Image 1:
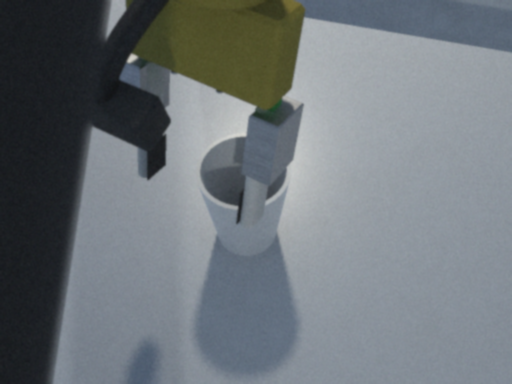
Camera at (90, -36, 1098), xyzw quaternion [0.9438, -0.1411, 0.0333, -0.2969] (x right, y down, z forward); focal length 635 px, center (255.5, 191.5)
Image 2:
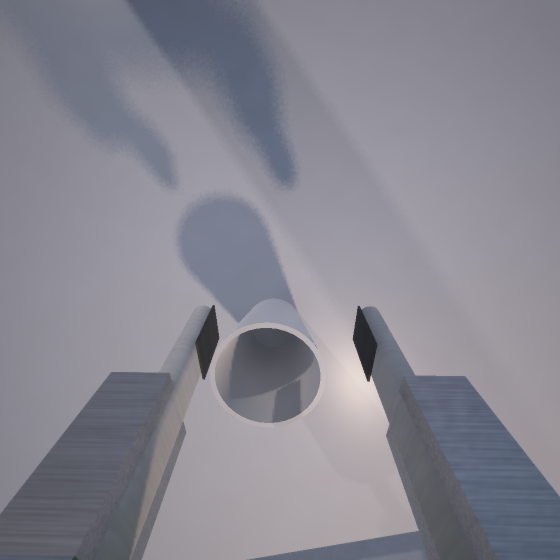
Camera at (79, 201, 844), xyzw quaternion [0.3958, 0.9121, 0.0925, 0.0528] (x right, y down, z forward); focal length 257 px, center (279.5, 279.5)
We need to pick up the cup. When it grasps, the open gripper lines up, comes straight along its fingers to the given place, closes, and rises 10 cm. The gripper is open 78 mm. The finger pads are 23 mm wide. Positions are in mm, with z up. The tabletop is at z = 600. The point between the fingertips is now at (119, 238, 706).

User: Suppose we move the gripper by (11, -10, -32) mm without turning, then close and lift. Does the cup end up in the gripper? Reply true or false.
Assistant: false

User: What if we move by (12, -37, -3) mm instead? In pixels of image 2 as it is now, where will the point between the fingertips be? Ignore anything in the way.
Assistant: (223, 291)

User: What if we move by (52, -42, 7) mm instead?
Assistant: (166, 342)

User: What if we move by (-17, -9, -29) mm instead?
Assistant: (292, 279)

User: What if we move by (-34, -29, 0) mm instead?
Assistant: (290, 242)

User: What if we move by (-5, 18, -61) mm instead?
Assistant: (306, 305)

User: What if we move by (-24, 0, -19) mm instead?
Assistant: (312, 284)

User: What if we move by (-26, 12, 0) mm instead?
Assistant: (333, 305)

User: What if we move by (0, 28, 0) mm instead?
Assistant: (320, 354)
